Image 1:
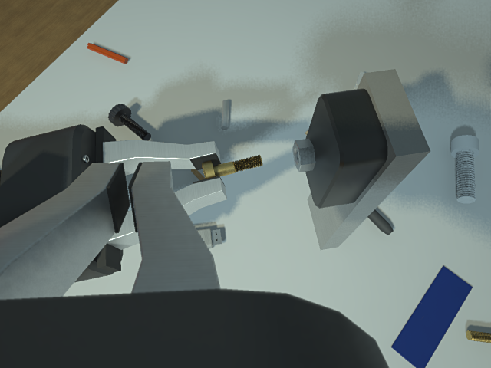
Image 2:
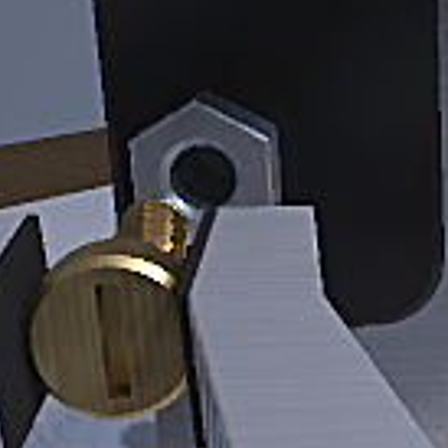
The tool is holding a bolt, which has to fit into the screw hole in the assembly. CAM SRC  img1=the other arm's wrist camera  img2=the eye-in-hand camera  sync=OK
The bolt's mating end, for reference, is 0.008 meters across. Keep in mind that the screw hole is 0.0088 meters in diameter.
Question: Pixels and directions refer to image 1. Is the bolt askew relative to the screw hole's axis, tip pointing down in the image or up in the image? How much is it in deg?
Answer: up, 5 deg
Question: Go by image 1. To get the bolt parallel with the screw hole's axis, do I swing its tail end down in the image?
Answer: no
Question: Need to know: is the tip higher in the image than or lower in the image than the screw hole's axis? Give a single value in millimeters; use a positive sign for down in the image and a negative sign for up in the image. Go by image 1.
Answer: -1.0
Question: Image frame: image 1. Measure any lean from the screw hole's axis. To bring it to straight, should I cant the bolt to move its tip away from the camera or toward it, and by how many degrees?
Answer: Tip toward the camera, 2°
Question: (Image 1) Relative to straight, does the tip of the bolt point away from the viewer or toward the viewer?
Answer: away
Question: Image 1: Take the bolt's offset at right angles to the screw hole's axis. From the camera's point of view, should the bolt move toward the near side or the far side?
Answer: Toward the near side.
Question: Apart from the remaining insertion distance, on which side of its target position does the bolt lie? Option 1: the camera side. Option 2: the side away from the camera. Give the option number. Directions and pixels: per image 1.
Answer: 2
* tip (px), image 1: (261,160)
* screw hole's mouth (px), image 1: (296,156)
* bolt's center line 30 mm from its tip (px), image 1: (215,171)
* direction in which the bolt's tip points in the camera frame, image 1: [0.96, -0.25, 0.11]
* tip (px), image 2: (154,230)
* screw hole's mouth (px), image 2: (201,179)
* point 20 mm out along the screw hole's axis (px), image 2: (173,216)
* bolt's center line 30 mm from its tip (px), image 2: (123,314)
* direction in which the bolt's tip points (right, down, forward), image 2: [-0.17, -0.30, 0.94]
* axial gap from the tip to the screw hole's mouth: 22.8 mm
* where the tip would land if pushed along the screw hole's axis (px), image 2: (190,186)
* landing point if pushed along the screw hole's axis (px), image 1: (295,155)
